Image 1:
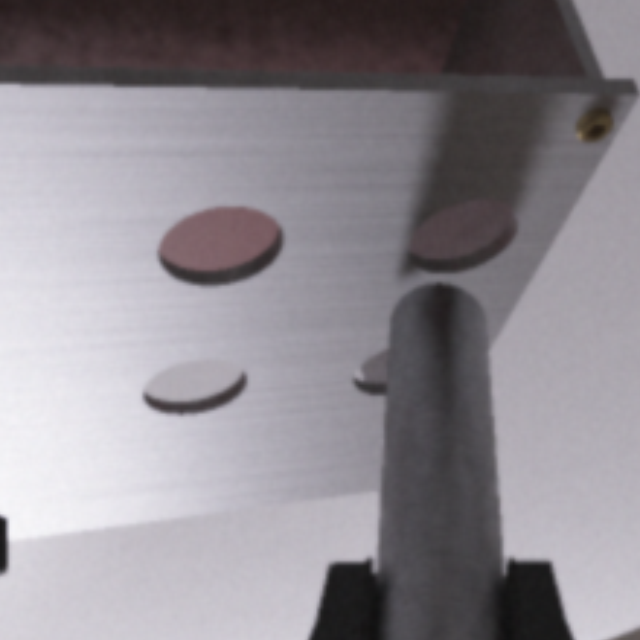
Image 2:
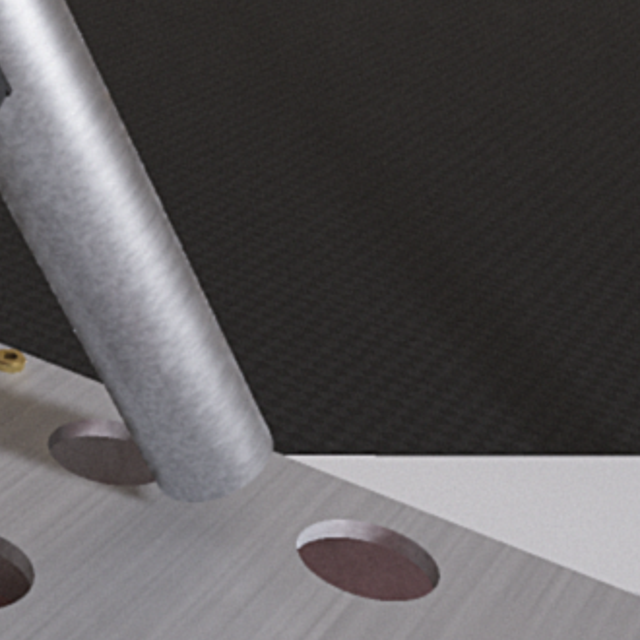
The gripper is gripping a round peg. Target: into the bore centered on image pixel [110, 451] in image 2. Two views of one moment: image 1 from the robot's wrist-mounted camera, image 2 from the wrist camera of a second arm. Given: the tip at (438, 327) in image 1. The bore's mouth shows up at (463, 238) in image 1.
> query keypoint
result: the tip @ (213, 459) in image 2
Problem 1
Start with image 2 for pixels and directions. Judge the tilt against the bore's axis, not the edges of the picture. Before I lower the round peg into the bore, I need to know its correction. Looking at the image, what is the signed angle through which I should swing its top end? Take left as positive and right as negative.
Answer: -31°

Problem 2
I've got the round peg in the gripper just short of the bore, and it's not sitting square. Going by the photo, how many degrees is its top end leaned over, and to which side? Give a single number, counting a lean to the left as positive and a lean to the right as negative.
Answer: 31°

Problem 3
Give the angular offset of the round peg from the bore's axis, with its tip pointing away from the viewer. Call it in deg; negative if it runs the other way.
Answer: 13

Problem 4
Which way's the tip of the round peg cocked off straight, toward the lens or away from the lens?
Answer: Away

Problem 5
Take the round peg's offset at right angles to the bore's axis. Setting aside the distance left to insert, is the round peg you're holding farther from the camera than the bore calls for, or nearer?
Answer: Nearer

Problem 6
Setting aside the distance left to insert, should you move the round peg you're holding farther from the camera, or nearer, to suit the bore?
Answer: Farther

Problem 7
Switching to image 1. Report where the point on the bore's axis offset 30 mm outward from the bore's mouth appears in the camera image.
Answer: (516, 394)

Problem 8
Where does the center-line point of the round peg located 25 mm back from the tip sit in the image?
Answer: (439, 406)

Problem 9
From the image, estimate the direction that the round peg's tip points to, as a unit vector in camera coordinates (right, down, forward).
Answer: [-0.02, -0.67, 0.74]

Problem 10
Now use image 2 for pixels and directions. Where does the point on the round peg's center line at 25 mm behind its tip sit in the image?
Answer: (146, 328)

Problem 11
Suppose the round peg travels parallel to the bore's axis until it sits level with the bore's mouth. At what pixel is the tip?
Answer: (204, 496)

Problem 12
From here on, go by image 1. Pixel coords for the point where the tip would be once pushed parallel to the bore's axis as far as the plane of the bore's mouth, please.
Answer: (428, 297)

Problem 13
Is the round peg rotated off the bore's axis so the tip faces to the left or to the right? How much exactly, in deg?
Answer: 8° right

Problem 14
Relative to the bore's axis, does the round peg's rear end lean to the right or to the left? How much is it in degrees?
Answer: 8° left
